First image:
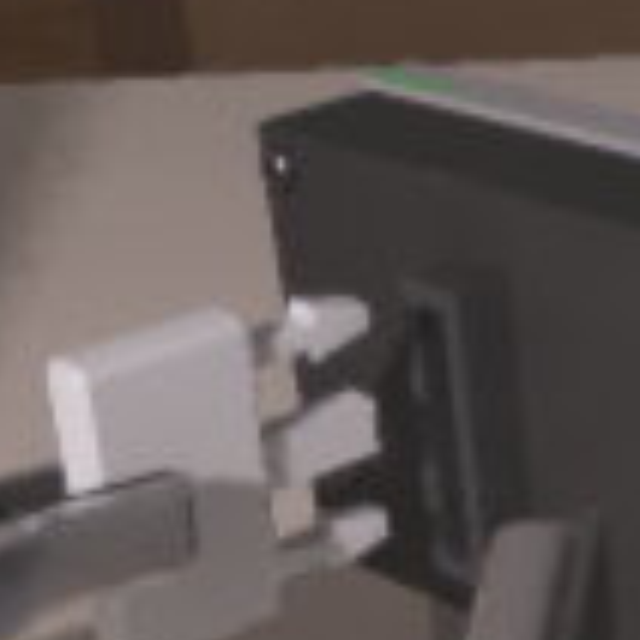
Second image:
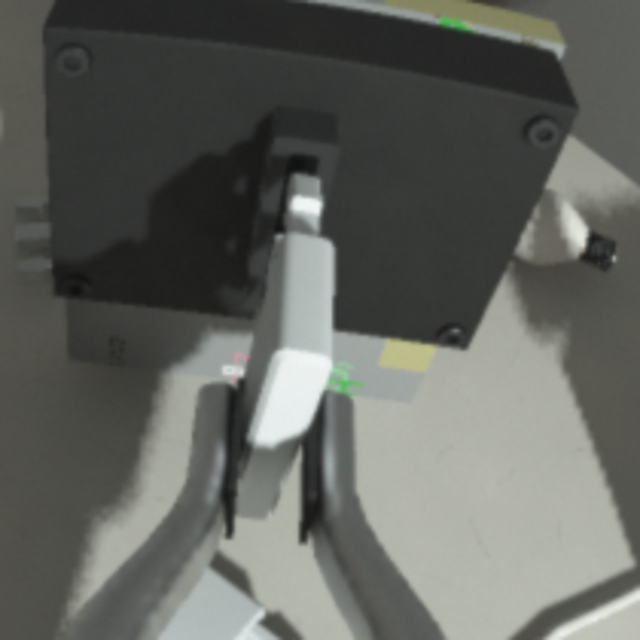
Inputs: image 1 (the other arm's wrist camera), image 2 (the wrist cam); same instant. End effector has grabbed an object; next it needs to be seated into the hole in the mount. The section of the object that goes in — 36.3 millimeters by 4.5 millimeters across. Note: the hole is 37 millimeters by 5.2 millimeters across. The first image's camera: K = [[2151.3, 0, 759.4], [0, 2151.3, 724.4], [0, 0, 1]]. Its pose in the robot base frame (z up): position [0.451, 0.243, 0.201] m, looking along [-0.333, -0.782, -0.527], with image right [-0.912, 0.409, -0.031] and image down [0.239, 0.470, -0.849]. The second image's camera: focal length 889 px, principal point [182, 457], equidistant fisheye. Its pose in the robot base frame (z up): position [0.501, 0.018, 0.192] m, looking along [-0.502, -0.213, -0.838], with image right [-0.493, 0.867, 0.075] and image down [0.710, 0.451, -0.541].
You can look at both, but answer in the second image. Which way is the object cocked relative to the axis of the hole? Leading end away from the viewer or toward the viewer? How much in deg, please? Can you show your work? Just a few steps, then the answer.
If it were straight, the object would be seen about 43° from end-on
It's seen about 42° from end-on
Its rear end leans 43 - 42 = 1° toward the viewer, so its leading end points away from the viewer
Answer: away, 1°
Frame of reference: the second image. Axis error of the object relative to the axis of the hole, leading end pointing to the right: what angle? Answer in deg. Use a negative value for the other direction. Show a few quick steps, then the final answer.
Leading end at [285, 250]
30 mm back along its center line: [276, 388]
If it were straight, that would be at [281, 390]
The difference has a component of 4.2 px to the left
At about 6.82 px/mm, that's 4.2 / 6.82 = 0.6 mm
Its rear end leans asin(0.6 / 30) = 1° that way, so its leading end points to the right
Answer: 1
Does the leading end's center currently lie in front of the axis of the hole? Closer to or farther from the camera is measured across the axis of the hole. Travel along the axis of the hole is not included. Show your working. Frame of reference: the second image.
The second image: leading end at [285, 250], hole at [287, 233]
The first image: leading end at [366, 419], hole at [444, 438]
Let g be the gap along the axis, d the offset away from the second image's camera, and s the offset to the right in the second image
s ≈ -0.3 mm
In the second image it looks 2.8 mm out along the axis: 0.67 g + 0.74 d = 2.8
In the first image it looks -6.1 mm across the axis (down is positive): 0.93 d + 0.36 s = -6.1
Solving: g = 11.3 mm, d = -6.4 mm
Answer: yes
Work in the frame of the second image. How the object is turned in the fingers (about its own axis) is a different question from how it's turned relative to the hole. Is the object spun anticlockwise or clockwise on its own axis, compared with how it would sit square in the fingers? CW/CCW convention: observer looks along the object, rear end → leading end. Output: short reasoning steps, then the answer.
Across its leading end, its midline runs from [272, 247] to [298, 252]
Square in the fingers, that would run from [272, 249] to [298, 251]
So it's rolled about 7° clockwise
Answer: clockwise
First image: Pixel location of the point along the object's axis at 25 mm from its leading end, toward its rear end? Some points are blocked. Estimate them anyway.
[203, 481]
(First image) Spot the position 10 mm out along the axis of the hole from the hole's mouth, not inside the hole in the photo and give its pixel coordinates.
[386, 463]
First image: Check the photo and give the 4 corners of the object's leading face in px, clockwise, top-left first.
[343, 294], [366, 304], [388, 537], [366, 526]
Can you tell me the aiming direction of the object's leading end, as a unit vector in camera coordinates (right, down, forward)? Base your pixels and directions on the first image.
[0.68, -0.39, 0.62]
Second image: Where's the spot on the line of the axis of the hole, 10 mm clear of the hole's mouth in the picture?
[286, 271]
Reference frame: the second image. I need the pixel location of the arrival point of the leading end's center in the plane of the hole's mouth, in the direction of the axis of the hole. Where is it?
[286, 206]
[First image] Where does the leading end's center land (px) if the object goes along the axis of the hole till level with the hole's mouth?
[433, 391]
